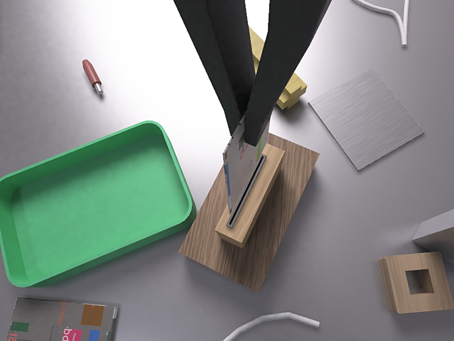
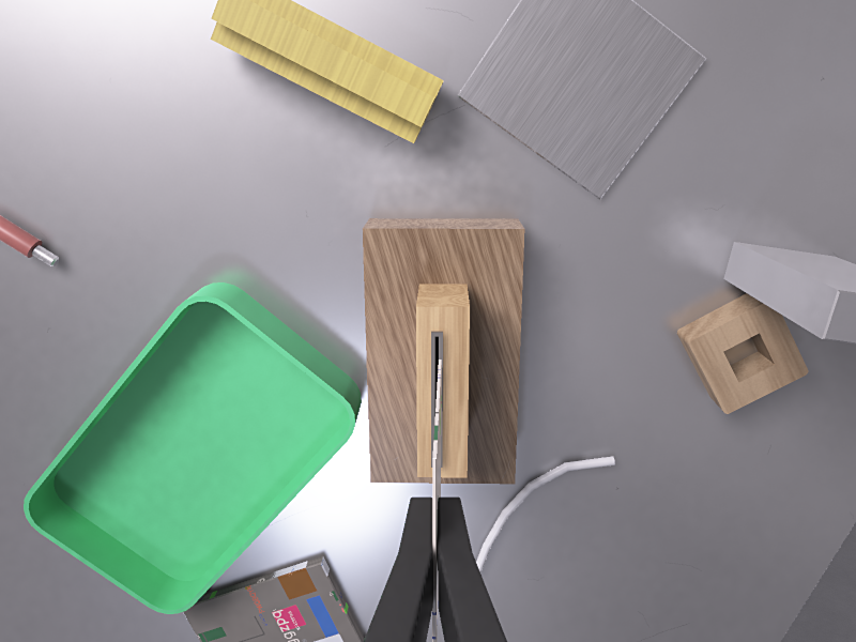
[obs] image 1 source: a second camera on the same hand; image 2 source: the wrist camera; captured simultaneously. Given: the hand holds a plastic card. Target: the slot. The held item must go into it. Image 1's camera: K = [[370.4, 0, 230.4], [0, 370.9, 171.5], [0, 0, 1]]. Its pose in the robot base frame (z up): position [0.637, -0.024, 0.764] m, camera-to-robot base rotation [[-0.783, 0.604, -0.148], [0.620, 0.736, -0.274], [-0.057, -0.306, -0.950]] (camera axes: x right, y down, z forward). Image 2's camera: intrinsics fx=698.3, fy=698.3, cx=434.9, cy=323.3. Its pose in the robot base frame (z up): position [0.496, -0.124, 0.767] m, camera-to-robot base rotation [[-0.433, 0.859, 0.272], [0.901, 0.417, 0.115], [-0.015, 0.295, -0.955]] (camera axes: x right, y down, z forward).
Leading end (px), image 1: [248, 177]
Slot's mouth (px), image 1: [246, 189]
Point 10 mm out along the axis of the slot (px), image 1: [246, 185]
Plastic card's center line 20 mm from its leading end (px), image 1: [249, 164]
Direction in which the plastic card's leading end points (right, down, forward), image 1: [0.02, 0.38, 0.92]
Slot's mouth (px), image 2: [436, 402]
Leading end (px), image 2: [439, 432]
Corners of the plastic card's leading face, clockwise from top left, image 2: [438, 363], [441, 363], [440, 499], [438, 499]
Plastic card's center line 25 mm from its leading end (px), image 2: [438, 461]
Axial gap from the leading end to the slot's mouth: 28.9 mm
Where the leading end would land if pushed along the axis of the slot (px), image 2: [440, 400]
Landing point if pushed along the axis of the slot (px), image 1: [249, 189]
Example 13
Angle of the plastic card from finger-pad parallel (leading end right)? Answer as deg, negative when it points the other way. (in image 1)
1
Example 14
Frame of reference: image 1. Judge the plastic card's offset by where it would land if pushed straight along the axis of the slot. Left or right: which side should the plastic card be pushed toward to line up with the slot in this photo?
left
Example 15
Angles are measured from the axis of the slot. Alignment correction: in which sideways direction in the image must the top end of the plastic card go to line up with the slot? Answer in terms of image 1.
Left
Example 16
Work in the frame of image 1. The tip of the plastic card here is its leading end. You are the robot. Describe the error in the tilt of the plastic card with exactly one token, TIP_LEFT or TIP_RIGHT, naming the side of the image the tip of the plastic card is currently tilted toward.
TIP_LEFT
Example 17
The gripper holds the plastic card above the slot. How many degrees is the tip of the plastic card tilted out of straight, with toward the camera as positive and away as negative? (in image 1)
+5°
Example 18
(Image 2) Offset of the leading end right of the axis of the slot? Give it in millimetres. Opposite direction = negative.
1.4
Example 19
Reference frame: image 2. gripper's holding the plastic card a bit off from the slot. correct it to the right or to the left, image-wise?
to the left
